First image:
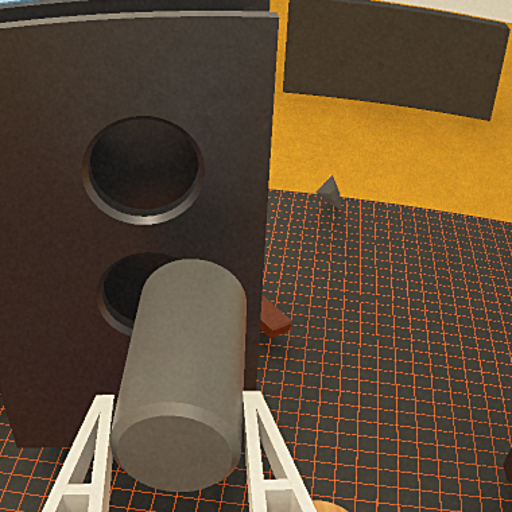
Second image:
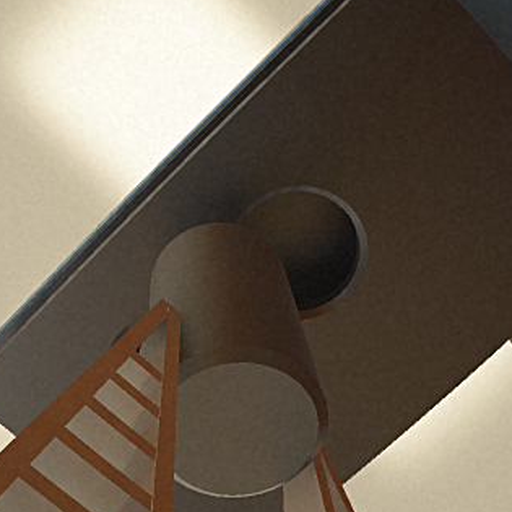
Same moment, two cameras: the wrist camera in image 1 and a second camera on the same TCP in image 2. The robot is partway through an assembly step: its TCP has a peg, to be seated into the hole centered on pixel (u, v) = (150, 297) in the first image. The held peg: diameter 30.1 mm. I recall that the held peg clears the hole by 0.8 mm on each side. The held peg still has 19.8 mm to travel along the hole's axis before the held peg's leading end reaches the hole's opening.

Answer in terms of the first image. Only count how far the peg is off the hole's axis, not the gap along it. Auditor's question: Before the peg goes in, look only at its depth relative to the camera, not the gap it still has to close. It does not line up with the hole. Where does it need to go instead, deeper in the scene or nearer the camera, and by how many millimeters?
Deeper in the scene, 15 mm

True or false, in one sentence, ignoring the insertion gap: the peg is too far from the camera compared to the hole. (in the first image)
False, it is not too far from the camera.

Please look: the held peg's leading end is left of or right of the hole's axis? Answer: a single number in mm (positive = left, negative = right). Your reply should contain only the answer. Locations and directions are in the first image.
-13

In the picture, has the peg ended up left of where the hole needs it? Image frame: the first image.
No

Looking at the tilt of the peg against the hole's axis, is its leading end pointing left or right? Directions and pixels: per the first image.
Right

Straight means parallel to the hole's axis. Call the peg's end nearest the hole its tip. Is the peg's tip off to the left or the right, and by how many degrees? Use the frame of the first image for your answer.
The right, 5°
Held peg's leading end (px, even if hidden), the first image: (194, 299)
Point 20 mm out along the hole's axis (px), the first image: (147, 337)
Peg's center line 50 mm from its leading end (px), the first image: (177, 425)
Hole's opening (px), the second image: (298, 254)
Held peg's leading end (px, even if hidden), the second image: (218, 282)
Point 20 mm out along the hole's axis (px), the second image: (306, 282)
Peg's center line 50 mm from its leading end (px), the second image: (234, 401)
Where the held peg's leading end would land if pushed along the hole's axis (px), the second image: (217, 254)
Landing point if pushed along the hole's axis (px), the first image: (194, 261)

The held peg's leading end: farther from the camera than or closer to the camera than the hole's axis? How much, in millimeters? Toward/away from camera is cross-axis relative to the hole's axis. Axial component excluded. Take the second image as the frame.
Closer, 3 mm

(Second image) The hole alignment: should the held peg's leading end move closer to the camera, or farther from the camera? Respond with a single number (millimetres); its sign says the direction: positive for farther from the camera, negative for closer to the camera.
+3
